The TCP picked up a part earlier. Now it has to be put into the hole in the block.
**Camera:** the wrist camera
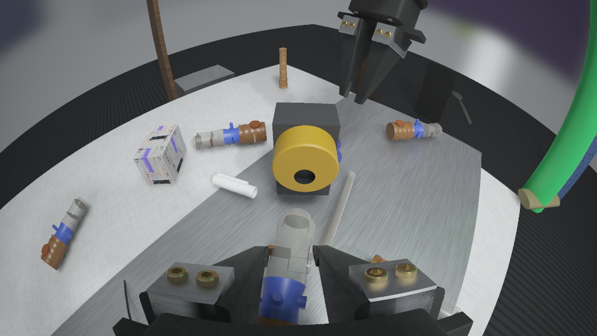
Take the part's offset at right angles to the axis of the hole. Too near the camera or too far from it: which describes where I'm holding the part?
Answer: Too near the camera.
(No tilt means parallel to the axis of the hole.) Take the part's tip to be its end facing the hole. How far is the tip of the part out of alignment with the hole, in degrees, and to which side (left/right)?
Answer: 8 degrees, right
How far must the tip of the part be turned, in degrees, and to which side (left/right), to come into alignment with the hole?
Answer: 8 degrees, left
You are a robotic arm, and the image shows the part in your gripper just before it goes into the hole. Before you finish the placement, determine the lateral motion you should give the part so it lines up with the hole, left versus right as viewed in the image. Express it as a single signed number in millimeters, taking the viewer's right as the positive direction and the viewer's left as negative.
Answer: +4 mm
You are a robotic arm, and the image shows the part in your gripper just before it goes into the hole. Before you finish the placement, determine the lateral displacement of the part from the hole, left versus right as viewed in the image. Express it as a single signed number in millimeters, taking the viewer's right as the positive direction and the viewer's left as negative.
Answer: -4 mm
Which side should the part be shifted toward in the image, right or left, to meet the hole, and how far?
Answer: Right, 4 mm
